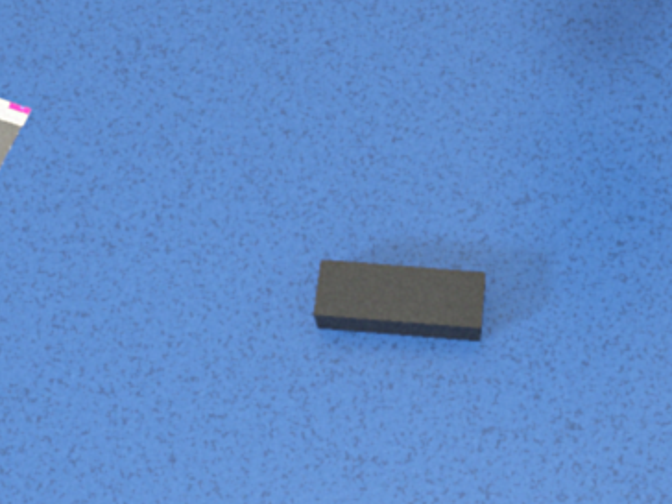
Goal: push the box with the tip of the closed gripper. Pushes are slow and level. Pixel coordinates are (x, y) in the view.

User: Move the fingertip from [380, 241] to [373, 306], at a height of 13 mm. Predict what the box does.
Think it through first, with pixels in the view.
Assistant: In the view, it goes mostly down.
The center of mass is at [401, 300].
The push's line passes left of the center of mass.
Pushing down, left of the center of mass, turns it counterclockwise.
Answer: It slides, and turns counterclockwise by about 35° (seen from above).
